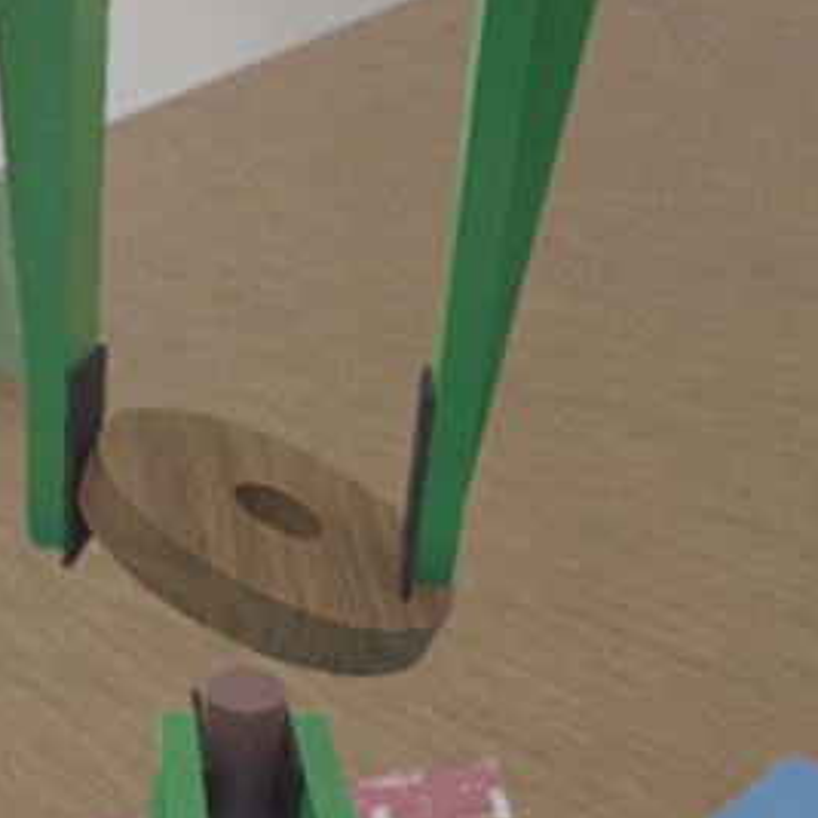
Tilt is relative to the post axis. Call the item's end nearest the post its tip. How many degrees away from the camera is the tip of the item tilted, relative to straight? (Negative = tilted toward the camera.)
-3°

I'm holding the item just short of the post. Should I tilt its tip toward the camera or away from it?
Away from the camera.

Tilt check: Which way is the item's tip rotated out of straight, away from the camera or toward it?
The tip is rotated 3° toward the camera.

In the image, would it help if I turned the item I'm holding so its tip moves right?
Yes

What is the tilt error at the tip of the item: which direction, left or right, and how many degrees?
Left, 22°

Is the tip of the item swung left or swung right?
It's swung left.
